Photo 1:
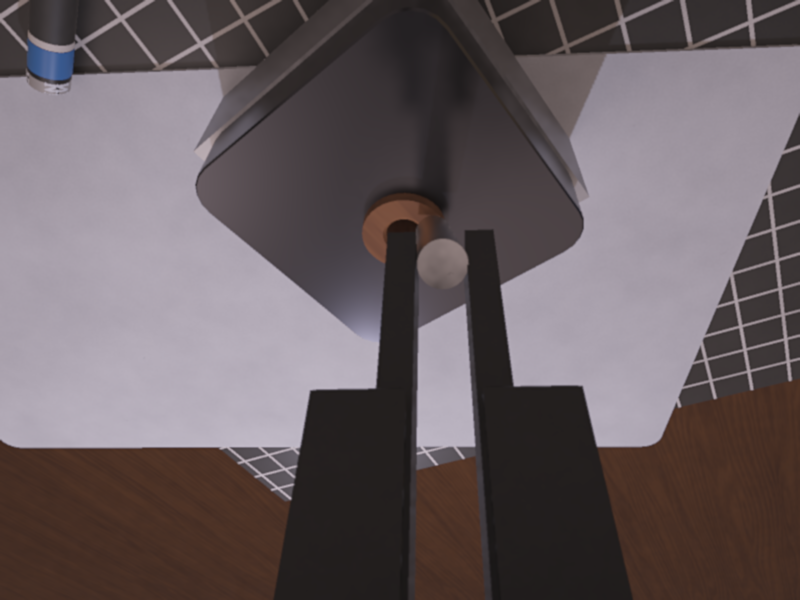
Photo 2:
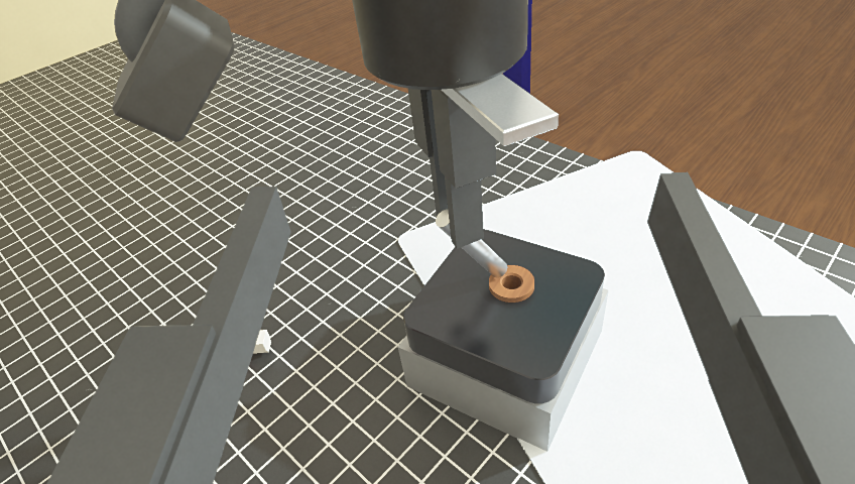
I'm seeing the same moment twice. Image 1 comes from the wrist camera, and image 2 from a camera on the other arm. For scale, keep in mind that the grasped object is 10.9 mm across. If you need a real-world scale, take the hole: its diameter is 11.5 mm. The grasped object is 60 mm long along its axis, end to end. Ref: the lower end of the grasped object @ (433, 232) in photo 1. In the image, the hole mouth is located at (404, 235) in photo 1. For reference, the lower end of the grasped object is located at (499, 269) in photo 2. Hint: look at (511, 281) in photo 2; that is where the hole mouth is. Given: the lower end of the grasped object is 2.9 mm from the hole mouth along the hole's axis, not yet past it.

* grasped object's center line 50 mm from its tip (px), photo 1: (440, 257)
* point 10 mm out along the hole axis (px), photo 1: (403, 255)
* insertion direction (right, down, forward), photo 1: [0.03, -0.69, 0.72]
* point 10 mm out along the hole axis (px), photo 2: (511, 269)
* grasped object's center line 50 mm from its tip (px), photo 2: (453, 227)
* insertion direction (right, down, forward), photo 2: [0.10, 0.74, 0.66]
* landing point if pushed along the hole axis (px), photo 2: (499, 273)
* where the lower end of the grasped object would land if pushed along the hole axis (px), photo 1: (433, 227)

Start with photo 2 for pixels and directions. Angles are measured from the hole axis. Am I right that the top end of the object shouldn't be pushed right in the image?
No

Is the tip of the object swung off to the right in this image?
Yes.

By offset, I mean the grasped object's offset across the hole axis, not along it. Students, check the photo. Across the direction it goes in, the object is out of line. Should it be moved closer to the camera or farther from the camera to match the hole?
Closer

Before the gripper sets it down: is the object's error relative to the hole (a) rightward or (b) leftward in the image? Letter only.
b

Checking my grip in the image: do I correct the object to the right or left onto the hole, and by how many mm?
Right, 7.1 mm

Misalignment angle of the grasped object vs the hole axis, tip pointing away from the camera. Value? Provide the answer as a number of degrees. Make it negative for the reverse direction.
14.1
